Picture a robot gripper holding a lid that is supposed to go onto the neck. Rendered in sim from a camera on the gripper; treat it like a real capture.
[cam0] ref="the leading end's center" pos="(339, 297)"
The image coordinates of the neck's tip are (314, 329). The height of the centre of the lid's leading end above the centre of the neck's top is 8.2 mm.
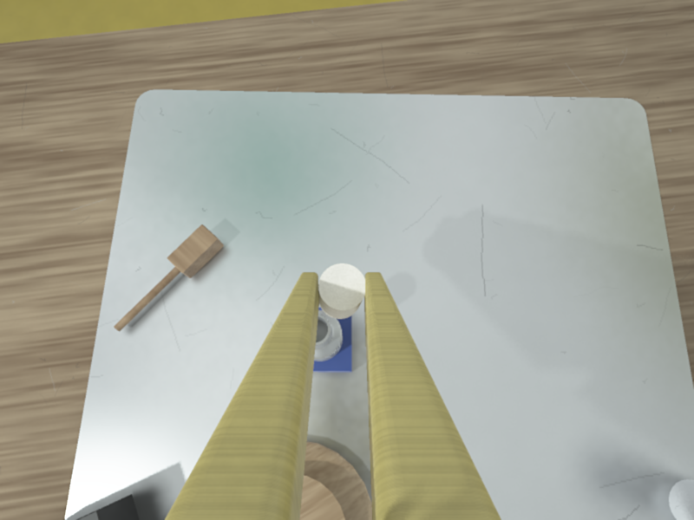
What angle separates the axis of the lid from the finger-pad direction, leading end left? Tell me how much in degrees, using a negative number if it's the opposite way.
4

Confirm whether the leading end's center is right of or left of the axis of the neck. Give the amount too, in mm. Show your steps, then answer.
Leading end at (339, 297), neck at (314, 329)
Gap along the axis ≈ 8.2 mm
Pushed straight on, it lands at (340, 301)
Its miss has a component of 25.2 px right
Scale that way ≈ 2.31 px/mm
Offset = 25.2 / 2.31 = 10.9 mm
So: Right, 10.9 mm

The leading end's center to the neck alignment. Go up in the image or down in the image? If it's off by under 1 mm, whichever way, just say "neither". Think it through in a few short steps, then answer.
Leading end at (339, 297), neck at (314, 329)
Gap along the axis ≈ 8.2 mm
Pushed straight on, it lands at (340, 301)
Its miss has a component of 27.9 px up in the image
Scale that way ≈ 2.29 px/mm
Offset = 27.9 / 2.29 = 12.2 mm
So: Down

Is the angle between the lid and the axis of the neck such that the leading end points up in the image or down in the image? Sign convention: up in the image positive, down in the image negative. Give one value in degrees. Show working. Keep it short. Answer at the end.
Leading end at (339, 297)
20 mm back along its center line: (342, 287)
If it were straight, that would be at (338, 287)
The difference has a component of 0.0 px up in the image
At about 2.59 px/mm, that's 0.0 / 2.59 = 0.0 mm
Its top leans asin(0.0 / 20) = 0° that way
So: 0

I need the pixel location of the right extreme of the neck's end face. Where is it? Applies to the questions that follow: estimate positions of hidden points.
(330, 329)

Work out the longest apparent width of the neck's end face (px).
33 px

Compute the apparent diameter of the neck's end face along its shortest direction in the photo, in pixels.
32 px

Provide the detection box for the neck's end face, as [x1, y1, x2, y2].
[298, 313, 330, 345]

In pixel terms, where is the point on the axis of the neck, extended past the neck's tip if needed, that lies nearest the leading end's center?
(313, 326)
